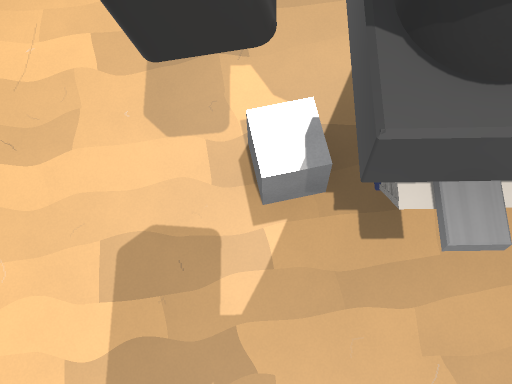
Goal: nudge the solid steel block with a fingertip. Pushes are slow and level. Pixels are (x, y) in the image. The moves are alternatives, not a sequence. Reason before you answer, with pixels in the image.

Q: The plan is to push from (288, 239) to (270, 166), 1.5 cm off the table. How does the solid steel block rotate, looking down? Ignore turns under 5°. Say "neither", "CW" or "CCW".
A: Center of mass: (287, 152)
Looking along the push, its line passes 0.8 cm left of the center of mass.
Pushing on the left turns it clockwise.
Answer: CW

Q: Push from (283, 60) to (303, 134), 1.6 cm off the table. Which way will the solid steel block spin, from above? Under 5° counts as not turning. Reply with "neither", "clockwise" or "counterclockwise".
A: Center of mass: (287, 152)
Looking along the push, its line passes 0.7 cm left of the center of mass.
Pushing on the left turns it clockwise.
Answer: clockwise

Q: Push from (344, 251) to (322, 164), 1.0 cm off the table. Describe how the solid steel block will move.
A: Center of mass: (287, 152)
Looking along the push, its line passes 1.2 cm right of the center of mass.
Pushing on the right turns it counterclockwise.
Answer: It slides, and turns counterclockwise by about 35° (seen from above).
